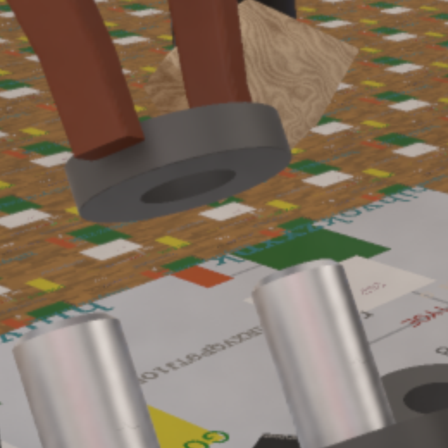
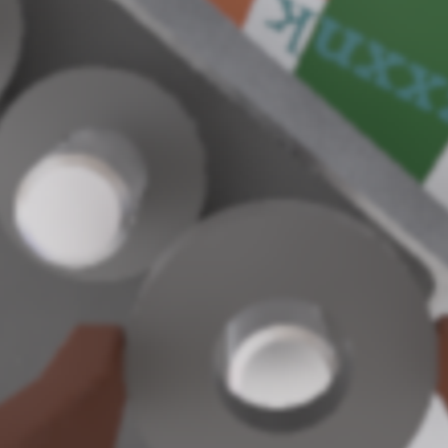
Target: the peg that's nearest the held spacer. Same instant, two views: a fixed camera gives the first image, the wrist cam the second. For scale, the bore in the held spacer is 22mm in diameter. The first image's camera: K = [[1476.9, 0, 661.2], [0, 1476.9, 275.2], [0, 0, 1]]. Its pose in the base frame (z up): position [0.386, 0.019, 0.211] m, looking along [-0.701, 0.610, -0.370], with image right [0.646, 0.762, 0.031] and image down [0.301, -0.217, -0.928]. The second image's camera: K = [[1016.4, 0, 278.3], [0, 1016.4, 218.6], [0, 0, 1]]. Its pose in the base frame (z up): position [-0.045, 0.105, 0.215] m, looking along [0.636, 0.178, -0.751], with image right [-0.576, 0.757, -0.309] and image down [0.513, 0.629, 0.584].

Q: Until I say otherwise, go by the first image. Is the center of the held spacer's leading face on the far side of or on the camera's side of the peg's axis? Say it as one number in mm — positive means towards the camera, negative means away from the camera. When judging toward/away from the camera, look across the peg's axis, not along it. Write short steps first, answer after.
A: The first image: leading end at [188, 186], peg at [294, 272]
The second image: leading end at [278, 344], peg at [285, 381]
Let g be the gap along the axis, d the offset away from the first image's camera, and s the offset to the right in the first image
s ≈ -16.4 mm
In the first image it looks 25.8 mm out along the axis: 0.99 g - 0.16 d = 25.8
In the second image it looks 0.1 mm across the axis (right is positive): 0.96 d + 0.28 s = 0.1
Solving: g = 26.9 mm, d = 4.9 mm
So: -4.9
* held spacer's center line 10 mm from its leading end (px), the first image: [175, 146]
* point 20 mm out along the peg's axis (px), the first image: [267, 189]
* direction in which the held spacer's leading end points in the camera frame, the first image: [0.33, 0.94, -0.08]
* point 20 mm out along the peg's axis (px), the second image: [292, 423]
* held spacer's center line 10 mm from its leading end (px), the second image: [282, 365]
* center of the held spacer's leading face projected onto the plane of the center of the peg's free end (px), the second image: [270, 298]
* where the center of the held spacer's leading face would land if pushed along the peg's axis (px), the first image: [224, 297]
